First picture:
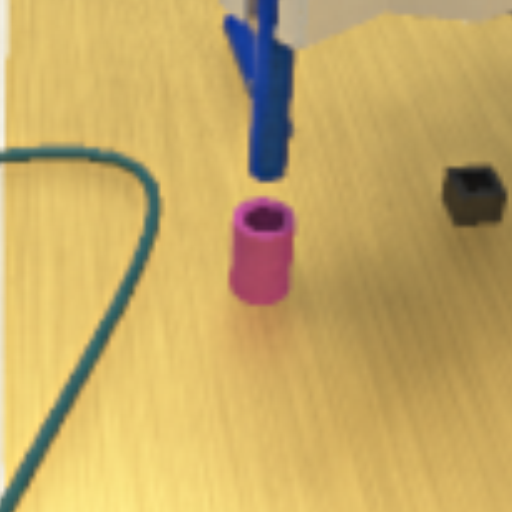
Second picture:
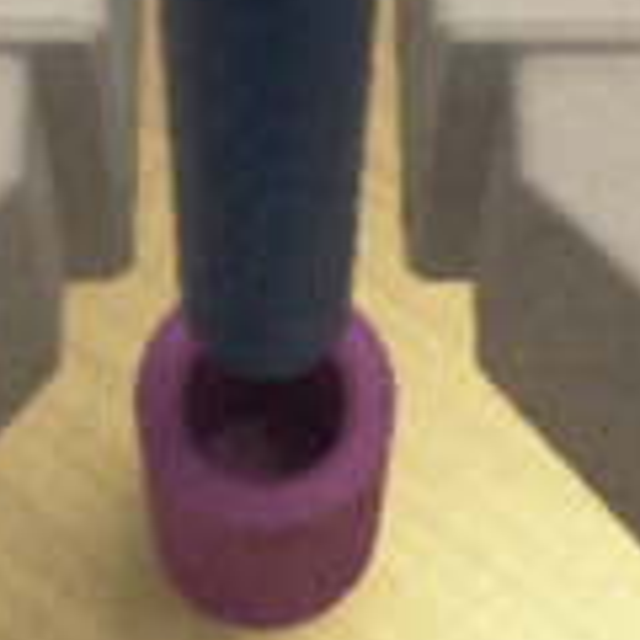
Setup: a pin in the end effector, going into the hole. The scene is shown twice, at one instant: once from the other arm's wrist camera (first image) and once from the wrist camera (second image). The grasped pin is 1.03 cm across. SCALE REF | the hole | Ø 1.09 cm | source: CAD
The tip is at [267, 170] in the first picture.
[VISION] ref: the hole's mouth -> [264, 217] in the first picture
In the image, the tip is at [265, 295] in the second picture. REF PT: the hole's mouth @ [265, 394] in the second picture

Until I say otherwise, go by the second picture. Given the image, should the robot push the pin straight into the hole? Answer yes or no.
Yes. It's lined up and straight, so push it straight in.
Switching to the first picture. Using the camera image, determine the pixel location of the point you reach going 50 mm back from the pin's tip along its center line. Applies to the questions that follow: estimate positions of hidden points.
[277, 7]
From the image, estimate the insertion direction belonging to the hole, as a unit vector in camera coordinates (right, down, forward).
[-0.06, 0.86, 0.50]
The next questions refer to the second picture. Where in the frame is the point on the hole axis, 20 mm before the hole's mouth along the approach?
[265, 275]
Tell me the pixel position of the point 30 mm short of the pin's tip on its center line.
[267, 55]
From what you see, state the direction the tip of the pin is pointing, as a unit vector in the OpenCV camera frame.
[0.00, 0.57, 0.82]
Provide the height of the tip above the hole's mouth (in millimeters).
16 mm
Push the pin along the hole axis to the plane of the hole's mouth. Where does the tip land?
[265, 391]
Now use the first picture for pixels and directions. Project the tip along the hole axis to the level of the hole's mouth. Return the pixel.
[263, 217]
